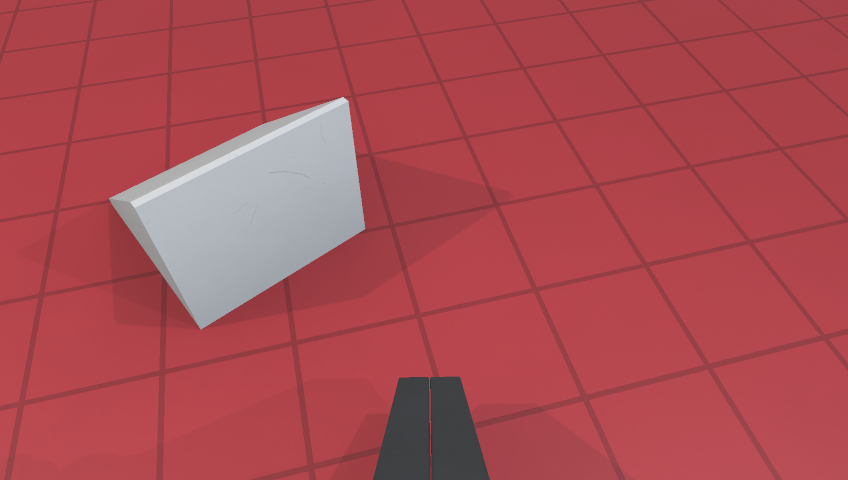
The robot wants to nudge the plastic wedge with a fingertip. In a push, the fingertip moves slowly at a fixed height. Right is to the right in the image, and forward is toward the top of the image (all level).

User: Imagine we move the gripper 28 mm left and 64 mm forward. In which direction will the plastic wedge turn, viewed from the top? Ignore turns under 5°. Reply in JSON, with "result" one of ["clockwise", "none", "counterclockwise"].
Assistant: {"result": "counterclockwise"}

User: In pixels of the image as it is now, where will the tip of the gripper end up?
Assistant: [320, 186]
